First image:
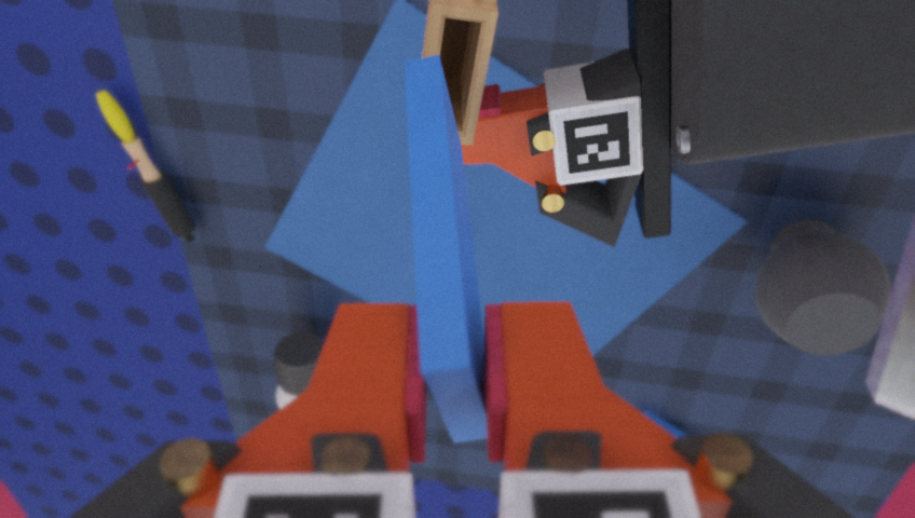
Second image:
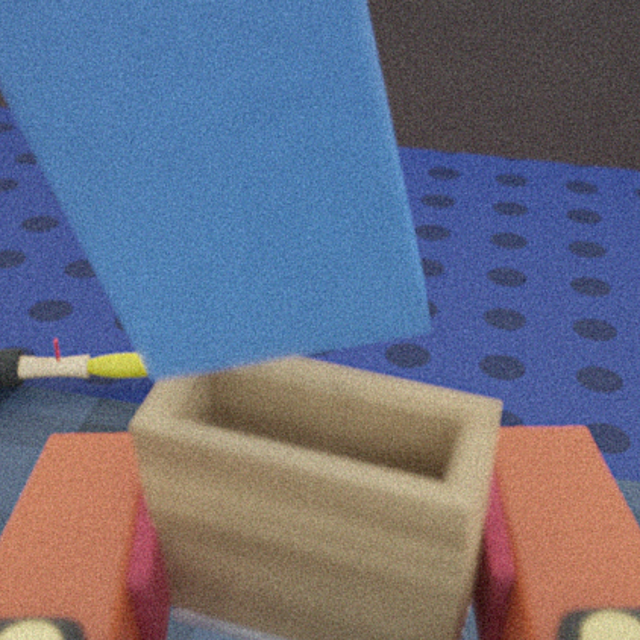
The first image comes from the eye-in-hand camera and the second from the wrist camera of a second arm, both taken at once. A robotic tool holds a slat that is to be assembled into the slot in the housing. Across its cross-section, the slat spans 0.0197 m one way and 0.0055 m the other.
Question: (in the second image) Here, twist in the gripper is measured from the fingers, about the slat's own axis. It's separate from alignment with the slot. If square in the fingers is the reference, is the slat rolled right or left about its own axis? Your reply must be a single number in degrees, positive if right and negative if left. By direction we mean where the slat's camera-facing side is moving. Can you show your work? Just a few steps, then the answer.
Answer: Across its leading end, its midline runs from (157, 356) to (427, 307)
Square in the fingers, that would run from (161, 338) to (427, 324)
So it's rolled about 10° right
Answer: 10
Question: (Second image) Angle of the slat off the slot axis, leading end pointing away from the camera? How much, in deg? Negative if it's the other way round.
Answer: 1
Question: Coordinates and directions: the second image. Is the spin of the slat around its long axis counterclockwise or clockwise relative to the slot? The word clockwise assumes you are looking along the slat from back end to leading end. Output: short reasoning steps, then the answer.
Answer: Across its leading end, its midline runs from (157, 356) to (427, 307)
Matched to the slot, that would run from (169, 323) to (423, 341)
So it's rolled about 19° counterclockwise
Answer: counterclockwise
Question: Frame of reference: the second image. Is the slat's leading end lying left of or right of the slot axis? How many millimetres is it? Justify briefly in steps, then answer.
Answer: Leading end at (289, 332), slot at (316, 413)
Gap along the axis ≈ 4.6 mm
Pushed straight in, it lands at (292, 378)
Its miss has a component of 22.7 px left
Scale that way ≈ 13.74 px/mm
Offset = 22.7 / 13.74 = 1.7 mm
Answer: left, 1.7 mm
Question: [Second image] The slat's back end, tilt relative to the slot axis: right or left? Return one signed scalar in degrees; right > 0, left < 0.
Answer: -12
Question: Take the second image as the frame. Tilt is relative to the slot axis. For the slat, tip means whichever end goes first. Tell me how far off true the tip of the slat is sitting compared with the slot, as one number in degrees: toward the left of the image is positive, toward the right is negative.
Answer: -12°
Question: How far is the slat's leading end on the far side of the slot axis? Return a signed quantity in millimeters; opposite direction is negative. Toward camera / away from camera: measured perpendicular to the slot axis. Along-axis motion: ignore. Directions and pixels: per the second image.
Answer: 3.7
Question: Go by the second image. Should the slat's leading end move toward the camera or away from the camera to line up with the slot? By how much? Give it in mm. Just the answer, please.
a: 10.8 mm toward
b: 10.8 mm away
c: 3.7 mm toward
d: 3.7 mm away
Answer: c
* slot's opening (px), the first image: (454, 79)
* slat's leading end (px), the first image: (434, 105)
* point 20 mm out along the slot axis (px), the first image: (455, 142)
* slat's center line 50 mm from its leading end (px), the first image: (458, 372)
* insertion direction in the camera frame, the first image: [-0.01, -0.65, 0.76]
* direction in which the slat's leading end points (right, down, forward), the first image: [-0.08, -0.79, 0.61]
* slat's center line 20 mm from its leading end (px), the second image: (201, 83)
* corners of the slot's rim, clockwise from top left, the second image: (204, 357), (464, 415), (444, 477), (170, 411)
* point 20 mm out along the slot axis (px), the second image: (307, 173)
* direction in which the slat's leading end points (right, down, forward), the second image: [0.23, 0.68, 0.69]
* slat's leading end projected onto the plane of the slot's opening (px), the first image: (435, 92)
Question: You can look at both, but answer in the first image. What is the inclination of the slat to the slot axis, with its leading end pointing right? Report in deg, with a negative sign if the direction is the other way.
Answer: -4
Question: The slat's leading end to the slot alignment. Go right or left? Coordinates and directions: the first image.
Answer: right
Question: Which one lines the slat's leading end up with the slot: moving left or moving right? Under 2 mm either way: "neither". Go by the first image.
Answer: right
